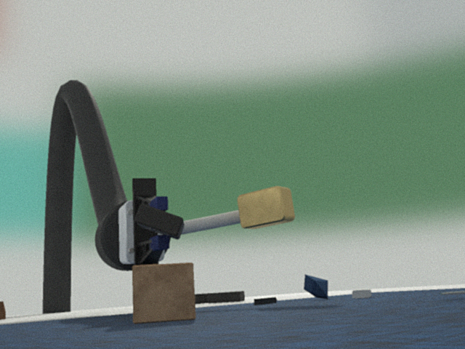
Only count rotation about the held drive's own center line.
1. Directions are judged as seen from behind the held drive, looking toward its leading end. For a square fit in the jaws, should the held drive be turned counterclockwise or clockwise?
Clockwise
